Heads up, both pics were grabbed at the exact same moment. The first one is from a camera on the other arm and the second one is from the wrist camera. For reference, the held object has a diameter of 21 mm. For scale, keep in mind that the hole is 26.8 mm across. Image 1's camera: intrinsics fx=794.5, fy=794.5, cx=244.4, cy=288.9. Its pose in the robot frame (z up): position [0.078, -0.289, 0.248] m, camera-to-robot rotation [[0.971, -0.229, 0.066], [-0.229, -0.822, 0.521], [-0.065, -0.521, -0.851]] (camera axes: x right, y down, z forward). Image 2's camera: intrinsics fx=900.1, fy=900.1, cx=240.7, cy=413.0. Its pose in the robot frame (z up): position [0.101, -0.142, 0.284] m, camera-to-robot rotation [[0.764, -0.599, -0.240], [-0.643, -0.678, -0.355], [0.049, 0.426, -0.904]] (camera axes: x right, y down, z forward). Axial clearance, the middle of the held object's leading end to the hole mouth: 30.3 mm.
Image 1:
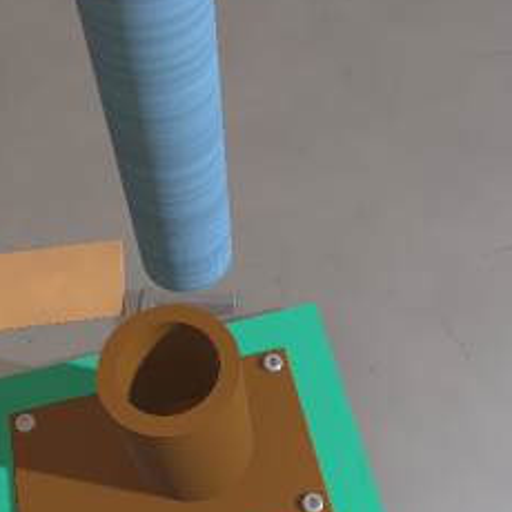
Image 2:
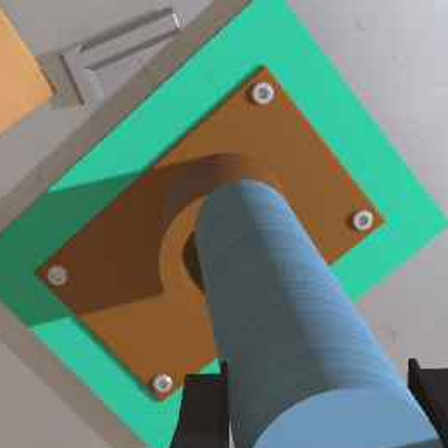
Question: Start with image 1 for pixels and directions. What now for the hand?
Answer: Shift the held object 11.8 mm left and 11.4 mm toward the camera. Then slide it straight in.

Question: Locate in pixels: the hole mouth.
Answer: [168, 367]

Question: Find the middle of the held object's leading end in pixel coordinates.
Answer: [186, 253]

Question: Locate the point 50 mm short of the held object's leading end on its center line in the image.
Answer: [161, 100]

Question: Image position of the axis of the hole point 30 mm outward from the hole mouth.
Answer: [148, 308]

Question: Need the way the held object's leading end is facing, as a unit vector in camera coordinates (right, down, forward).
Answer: [0.03, 0.51, 0.86]

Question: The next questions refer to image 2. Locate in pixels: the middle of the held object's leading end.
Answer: [244, 229]

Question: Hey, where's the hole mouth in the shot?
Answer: [234, 265]

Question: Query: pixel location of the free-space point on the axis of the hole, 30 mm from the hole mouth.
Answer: [240, 303]

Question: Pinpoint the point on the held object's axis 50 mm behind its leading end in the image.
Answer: [273, 303]

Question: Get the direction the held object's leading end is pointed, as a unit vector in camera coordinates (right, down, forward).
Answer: [-0.09, -0.42, 0.90]

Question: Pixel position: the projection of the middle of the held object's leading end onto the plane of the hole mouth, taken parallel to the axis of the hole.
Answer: [237, 199]

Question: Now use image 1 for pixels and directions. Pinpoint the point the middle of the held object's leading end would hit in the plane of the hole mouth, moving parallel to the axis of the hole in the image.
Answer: [201, 317]
